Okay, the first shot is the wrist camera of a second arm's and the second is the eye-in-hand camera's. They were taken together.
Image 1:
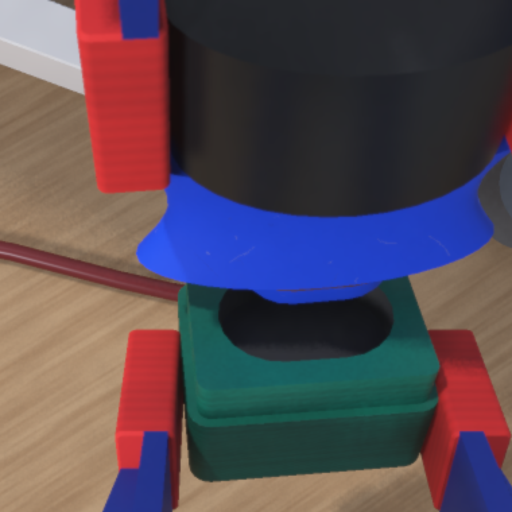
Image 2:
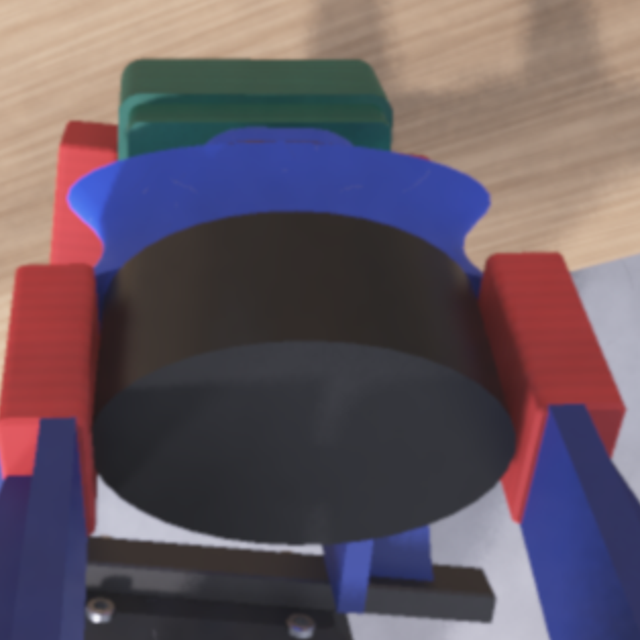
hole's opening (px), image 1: (305, 312)
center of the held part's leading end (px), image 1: (313, 262)
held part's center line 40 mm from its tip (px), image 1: (344, 75)
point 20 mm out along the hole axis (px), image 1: (318, 220)
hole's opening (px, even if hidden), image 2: (257, 214)
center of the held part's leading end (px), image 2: (276, 175)
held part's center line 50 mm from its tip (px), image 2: (299, 427)
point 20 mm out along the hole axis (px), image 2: (268, 278)
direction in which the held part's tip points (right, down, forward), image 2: [0.01, -0.59, 0.81]
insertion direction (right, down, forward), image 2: [-0.03, -0.44, 0.90]
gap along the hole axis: 3.6 mm
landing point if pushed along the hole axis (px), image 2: (274, 165)
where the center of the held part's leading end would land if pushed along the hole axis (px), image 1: (311, 278)
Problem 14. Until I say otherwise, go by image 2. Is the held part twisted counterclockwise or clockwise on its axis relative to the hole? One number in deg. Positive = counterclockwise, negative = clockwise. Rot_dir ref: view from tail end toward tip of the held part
0
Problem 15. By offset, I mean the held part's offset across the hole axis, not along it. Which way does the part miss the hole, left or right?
right
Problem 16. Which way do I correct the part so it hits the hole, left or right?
left
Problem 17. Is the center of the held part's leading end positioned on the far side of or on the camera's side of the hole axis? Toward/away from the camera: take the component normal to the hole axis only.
camera's side
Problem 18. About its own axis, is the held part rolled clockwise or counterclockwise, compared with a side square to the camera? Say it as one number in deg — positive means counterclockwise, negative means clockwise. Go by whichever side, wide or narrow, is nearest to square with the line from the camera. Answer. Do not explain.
-7
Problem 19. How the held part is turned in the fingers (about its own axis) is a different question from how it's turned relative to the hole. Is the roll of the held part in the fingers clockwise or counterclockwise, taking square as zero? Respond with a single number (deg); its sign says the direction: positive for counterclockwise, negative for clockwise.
-1
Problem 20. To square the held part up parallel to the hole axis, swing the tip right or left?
left
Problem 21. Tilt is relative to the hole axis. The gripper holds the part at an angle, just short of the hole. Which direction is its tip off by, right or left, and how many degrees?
Right, 4 degrees
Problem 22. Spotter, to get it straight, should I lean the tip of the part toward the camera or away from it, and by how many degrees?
Away from the camera, 9°
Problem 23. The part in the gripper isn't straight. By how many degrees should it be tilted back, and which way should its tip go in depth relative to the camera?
9°, tip away from the camera
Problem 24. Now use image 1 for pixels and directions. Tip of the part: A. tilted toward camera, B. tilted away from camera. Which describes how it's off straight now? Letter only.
B
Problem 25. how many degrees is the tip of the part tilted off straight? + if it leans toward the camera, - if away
-10°
